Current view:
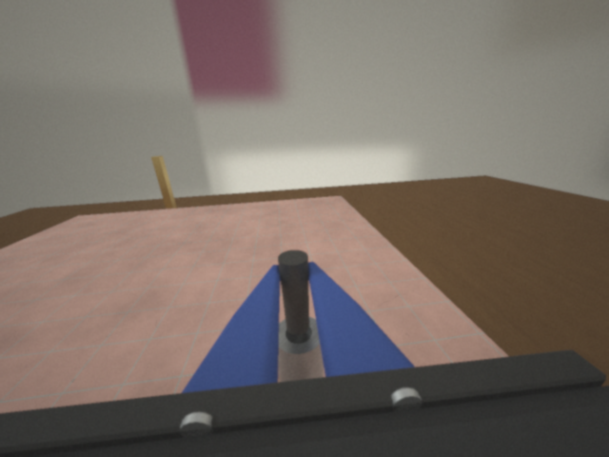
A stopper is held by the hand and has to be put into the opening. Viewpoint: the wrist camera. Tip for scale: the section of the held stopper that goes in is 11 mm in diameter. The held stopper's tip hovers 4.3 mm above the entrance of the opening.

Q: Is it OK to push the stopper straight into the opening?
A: Yes. It's lined up and straight, so slide it straight in.
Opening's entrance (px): (298, 332)
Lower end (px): (297, 325)
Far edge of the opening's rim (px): (297, 322)
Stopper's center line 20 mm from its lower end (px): (295, 288)
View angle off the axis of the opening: 43°
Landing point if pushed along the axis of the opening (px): (298, 332)
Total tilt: 0°
